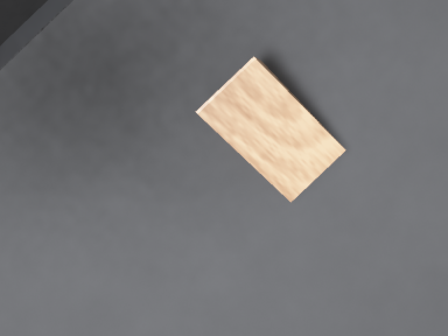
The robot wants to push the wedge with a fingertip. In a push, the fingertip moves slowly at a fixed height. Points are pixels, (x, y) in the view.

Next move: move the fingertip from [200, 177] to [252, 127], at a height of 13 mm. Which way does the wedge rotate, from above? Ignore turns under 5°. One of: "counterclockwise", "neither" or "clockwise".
neither
